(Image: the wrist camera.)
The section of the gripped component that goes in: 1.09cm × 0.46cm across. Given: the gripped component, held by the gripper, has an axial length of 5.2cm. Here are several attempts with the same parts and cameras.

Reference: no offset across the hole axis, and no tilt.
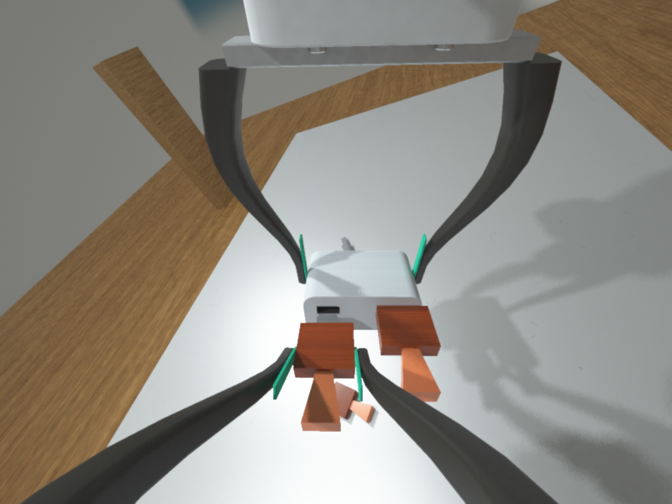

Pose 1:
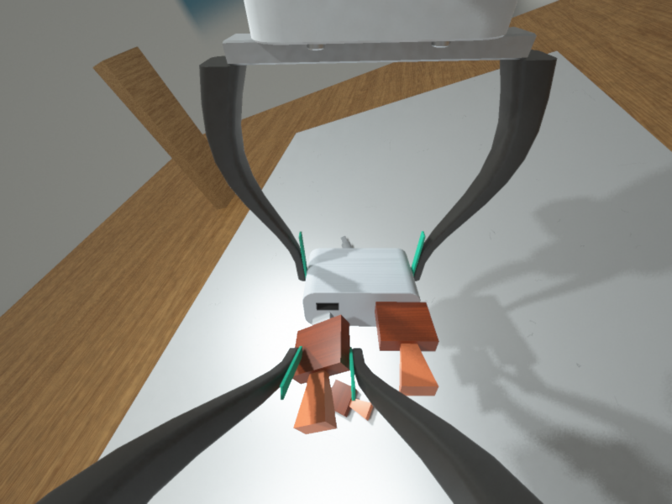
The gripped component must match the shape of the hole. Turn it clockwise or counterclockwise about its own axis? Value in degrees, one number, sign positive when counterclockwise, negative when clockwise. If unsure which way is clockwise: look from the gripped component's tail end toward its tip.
-31
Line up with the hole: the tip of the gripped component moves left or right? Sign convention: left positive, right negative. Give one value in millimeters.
-1.6
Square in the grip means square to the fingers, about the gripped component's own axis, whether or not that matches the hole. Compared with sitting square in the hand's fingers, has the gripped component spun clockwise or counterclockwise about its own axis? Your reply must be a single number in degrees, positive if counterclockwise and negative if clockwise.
31
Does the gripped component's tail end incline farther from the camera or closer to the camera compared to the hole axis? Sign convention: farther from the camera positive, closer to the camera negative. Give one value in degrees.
2
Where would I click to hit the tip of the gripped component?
[323, 315]
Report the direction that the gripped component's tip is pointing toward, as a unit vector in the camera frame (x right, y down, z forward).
[0.03, -0.63, 0.77]
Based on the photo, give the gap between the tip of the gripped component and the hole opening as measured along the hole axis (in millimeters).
6.5 mm

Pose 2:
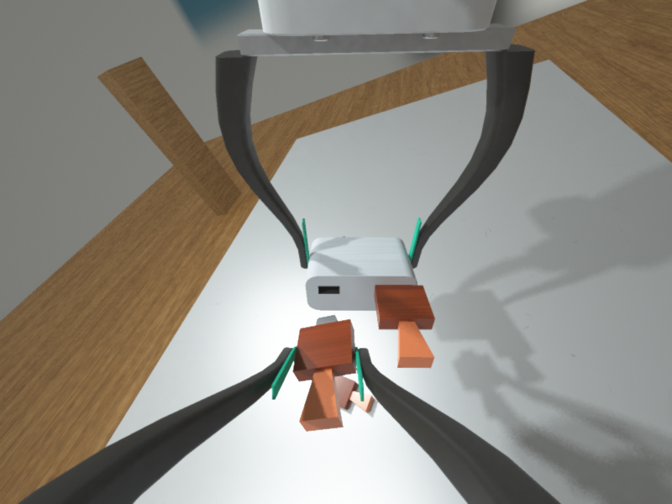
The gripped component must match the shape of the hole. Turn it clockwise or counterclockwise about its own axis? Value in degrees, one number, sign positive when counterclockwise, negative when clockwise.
-15
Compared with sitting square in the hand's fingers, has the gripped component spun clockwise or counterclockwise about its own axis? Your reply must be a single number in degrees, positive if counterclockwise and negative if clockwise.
15
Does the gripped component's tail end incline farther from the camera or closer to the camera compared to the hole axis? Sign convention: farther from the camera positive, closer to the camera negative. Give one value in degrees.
-3
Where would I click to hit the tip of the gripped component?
[327, 318]
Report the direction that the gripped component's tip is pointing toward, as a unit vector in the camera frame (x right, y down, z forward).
[0.02, -0.55, 0.84]
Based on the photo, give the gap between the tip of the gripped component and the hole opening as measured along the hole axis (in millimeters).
16.9 mm

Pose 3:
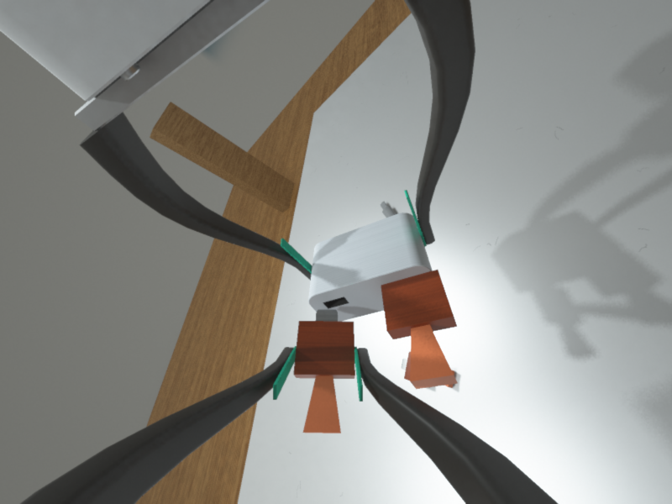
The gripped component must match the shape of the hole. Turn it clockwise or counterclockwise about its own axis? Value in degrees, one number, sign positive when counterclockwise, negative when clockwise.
25
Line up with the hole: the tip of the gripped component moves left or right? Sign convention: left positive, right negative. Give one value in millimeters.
-4.3
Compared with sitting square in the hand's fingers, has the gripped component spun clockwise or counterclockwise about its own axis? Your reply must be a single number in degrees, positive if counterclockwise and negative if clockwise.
0
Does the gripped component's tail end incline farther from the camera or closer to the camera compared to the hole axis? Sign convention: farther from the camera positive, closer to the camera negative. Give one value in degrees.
10
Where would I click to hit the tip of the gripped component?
[327, 310]
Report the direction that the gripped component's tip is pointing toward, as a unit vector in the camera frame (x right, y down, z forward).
[0.02, -0.81, 0.58]
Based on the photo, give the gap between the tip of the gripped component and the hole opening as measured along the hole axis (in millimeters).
3.9 mm
